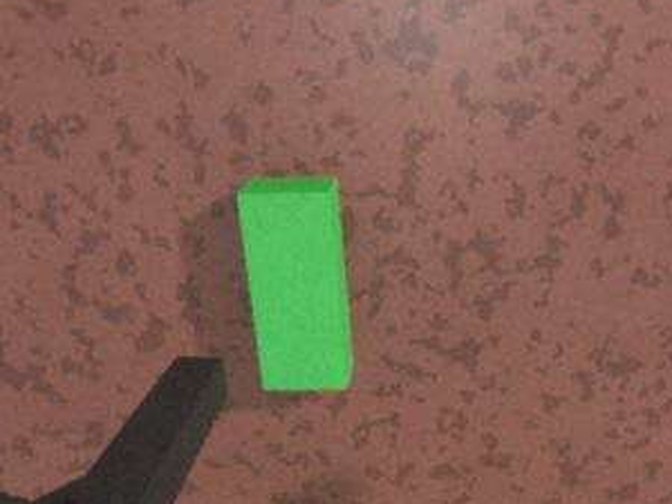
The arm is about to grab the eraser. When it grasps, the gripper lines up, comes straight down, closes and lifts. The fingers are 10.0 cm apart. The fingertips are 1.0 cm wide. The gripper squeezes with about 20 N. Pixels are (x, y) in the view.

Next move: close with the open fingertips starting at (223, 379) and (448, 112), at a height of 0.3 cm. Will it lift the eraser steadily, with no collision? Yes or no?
Yes
